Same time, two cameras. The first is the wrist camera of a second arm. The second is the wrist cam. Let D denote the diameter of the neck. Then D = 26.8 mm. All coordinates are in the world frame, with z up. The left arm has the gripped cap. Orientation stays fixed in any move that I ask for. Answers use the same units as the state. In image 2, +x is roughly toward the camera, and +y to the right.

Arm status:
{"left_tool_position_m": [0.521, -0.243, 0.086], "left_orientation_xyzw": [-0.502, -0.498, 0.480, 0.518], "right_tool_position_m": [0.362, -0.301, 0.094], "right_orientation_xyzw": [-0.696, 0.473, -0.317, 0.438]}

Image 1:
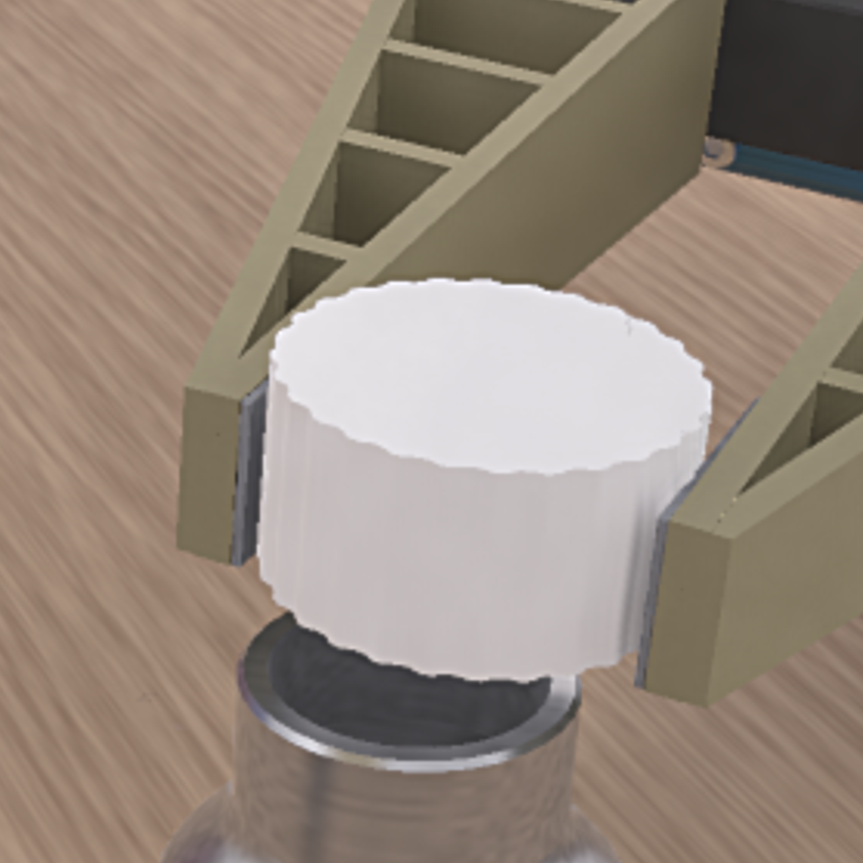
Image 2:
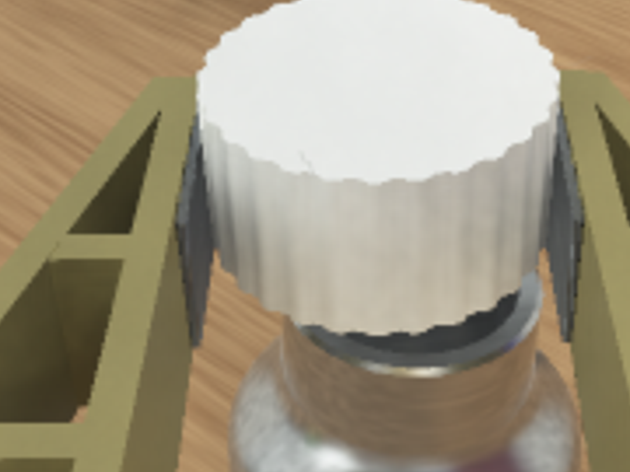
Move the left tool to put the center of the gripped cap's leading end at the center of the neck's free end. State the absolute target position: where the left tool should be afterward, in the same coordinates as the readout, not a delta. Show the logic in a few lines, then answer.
Now at [0.521, -0.243, 0.086]
Move by [-0.002, 0.004, -0.009]
x: 0.521 - 0.002 = 0.519
y: -0.243 + 0.004 = -0.239
z: 0.086 - 0.009 = 0.077
=> [0.519, -0.239, 0.077]
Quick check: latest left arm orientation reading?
[-0.502, -0.498, 0.480, 0.518]
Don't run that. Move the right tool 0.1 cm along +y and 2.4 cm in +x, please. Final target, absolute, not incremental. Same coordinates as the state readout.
[0.386, -0.300, 0.094]
